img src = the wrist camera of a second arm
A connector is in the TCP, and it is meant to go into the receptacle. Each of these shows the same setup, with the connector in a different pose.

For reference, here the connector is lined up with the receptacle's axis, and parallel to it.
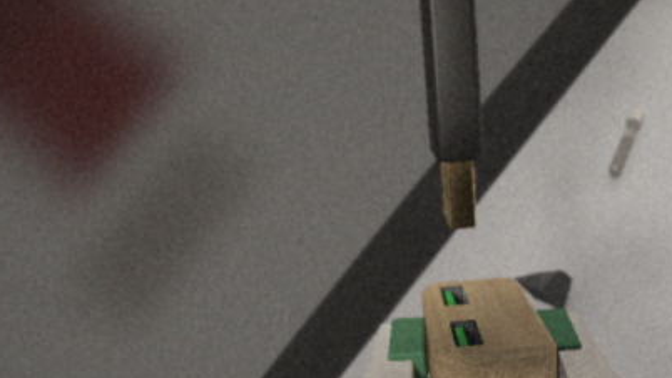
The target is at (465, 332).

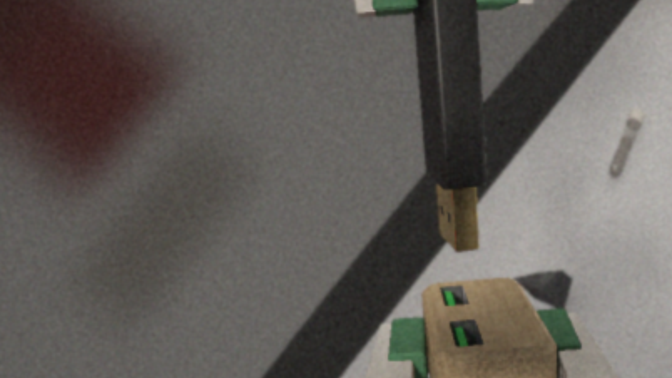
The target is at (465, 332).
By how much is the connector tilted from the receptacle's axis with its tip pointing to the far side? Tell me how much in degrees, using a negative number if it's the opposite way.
3
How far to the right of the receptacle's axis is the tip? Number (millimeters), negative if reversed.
-0.3

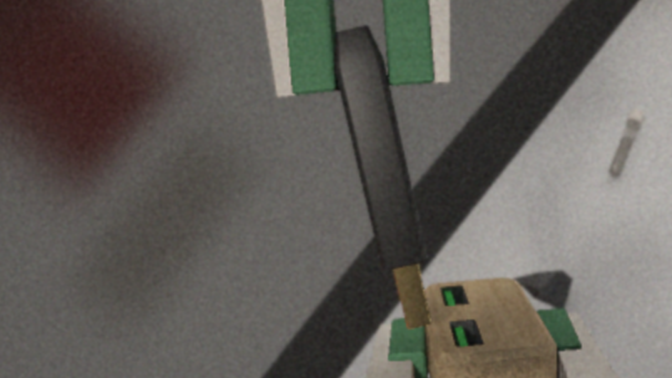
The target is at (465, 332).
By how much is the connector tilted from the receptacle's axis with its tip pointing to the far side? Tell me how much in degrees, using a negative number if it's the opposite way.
0
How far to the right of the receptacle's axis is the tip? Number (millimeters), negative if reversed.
-8.8

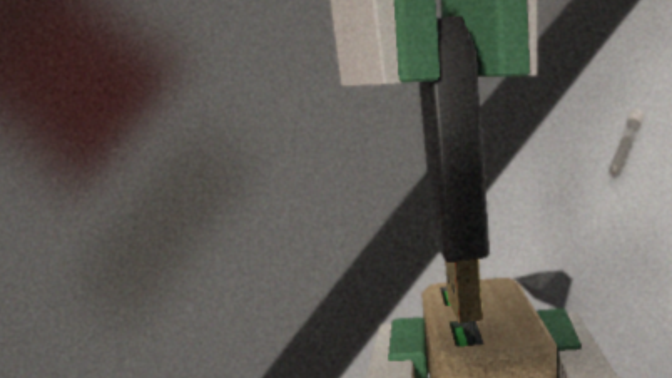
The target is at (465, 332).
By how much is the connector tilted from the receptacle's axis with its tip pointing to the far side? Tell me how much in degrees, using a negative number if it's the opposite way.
1
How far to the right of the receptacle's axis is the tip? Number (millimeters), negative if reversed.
0.0
